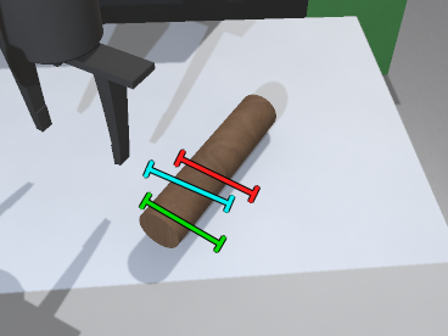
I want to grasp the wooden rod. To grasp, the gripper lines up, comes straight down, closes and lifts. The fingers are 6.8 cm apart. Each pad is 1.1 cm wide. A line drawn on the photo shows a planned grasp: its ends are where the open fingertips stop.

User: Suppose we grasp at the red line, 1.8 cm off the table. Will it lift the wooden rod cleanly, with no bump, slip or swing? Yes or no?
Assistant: Yes
